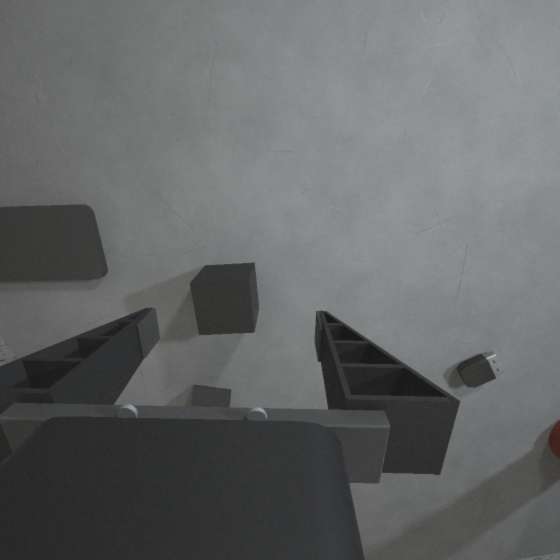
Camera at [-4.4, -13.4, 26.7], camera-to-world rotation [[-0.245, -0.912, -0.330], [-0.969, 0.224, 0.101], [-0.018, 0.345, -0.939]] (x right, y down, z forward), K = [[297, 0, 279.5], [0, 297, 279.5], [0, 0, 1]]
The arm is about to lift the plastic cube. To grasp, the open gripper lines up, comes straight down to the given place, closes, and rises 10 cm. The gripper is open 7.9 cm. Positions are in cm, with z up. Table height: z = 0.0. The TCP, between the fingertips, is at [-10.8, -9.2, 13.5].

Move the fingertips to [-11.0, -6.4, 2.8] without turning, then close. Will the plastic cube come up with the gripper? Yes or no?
Yes

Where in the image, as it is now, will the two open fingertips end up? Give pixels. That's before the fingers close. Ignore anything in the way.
[178, 271] and [270, 272]

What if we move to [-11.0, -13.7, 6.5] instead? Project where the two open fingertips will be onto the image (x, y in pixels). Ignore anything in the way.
[256, 265] and [367, 267]

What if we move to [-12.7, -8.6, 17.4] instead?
[122, 412] and [318, 416]

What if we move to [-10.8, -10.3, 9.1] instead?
[201, 286] and [324, 288]

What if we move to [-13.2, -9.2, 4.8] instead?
[212, 296] and [311, 298]

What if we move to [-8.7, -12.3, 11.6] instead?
[210, 259] and [359, 261]

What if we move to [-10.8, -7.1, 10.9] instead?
[141, 309] and [274, 312]

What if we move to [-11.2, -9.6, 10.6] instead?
[186, 303] and [318, 306]

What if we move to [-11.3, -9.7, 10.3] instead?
[188, 302] and [318, 304]
